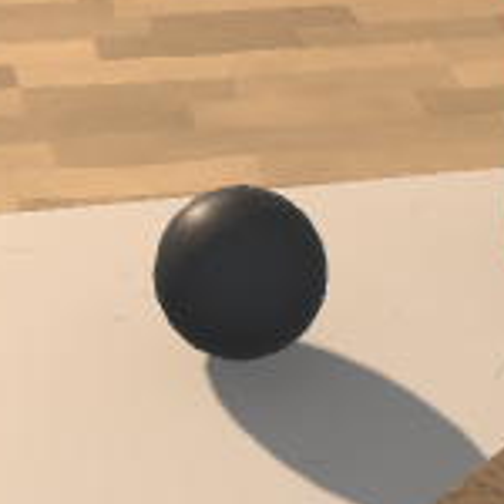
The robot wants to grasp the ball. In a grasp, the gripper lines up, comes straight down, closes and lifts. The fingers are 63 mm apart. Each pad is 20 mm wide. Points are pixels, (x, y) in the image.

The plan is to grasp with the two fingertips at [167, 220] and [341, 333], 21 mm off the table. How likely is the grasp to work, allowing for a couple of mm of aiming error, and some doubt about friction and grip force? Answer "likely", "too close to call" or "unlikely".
likely
